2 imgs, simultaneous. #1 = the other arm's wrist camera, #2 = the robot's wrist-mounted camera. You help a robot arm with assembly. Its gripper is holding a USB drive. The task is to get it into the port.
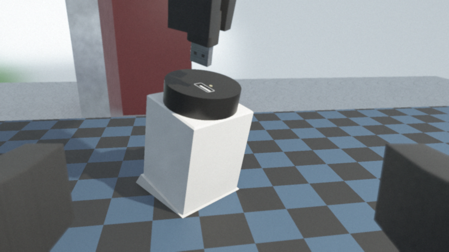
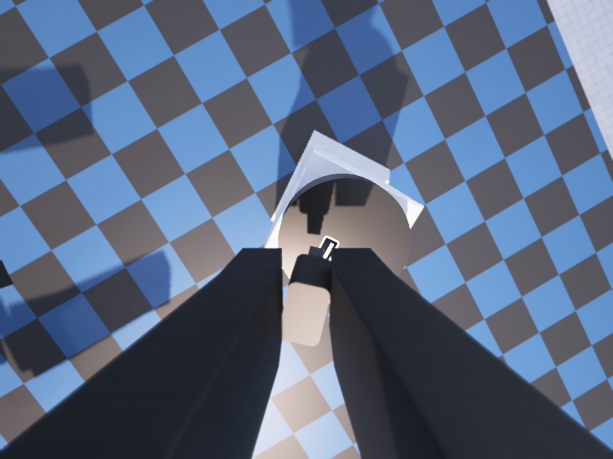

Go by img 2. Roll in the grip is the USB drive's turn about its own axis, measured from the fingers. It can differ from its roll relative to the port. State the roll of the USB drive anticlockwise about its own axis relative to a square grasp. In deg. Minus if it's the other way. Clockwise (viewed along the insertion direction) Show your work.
Across its tip, its midline runs from (306, 263) to (320, 266)
Square in the fingers, that would run from (306, 264) to (320, 264)
So it's rolled about 11° clockwise
=> -11
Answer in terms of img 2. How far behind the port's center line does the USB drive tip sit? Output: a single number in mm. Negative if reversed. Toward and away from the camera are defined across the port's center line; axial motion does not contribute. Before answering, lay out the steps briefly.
Img 2: tip at (313, 264), port at (324, 254)
Img 1: tip at (200, 63), port at (204, 87)
Let g be the gap along the axis, d the offset away from img 2's camera, and s the offset to the right in img 2
s ≈ -3.9 mm
In img 2 it looks 2.7 mm out along the axis: 0.36 g + 0.93 d + 0.04 s = 2.7
In img 1 it looks 13.2 mm out along the axis: 0.93 g - 0.09 d + 0.36 s = 13.2
Solving: g = 15.4 mm, d = -2.9 mm
=> -2.9
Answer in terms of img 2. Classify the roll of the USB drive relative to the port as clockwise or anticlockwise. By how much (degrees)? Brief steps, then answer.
Across its tip, its midline runs from (306, 263) to (320, 266)
Matched to the port, that would run from (307, 261) to (319, 267)
So it's rolled about 16° anticlockwise
=> 16° anticlockwise
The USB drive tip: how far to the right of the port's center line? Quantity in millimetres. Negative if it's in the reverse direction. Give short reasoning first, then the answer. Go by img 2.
Tip at (313, 264), port at (324, 254)
Gap along the axis ≈ 15.5 mm
Pushed straight in, it lands at (312, 247)
Its miss has a component of 10.9 px to the left
Scale that way ≈ 2.78 px/mm
Offset = 10.9 / 2.78 = 3.9 mm
=> -3.9
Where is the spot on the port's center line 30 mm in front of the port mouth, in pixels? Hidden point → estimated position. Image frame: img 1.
(211, 37)
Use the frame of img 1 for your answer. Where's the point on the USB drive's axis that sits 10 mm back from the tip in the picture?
(202, 45)
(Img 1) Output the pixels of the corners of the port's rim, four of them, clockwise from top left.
(194, 84), (200, 83), (213, 90), (207, 91)
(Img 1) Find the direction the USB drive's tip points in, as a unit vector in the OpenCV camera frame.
[-0.12, 0.82, 0.55]
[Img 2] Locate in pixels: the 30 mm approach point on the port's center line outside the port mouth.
(330, 293)
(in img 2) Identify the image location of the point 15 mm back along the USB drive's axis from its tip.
(309, 286)
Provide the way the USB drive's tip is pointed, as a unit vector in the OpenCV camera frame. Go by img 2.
[0.10, -0.28, 0.95]
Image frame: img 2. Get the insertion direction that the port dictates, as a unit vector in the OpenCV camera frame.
[0.00, -0.28, 0.96]
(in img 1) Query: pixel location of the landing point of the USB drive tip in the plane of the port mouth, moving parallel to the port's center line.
(197, 88)
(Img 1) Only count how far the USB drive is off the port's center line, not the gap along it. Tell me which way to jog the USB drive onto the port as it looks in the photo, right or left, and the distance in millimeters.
Right, 3.8 millimeters
